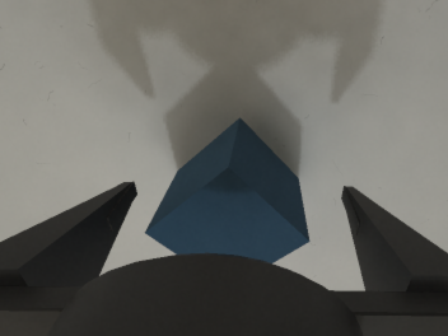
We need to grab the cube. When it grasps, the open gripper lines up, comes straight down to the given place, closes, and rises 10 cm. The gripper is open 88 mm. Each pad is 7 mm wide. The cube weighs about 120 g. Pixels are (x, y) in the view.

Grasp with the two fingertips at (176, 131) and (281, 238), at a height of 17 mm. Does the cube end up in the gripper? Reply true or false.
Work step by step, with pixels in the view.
Way in: clear.
The fingers overlap it by 34 mm from their tips.
Width at the pads: 51 mm
Once gripped, the pads press on it about 5° from head-on.
Weight: about 120 g
Center of mass: (234, 201), 2 mm horizontally from the middle of where it's gripped
The pads can hold that.
Answer: true
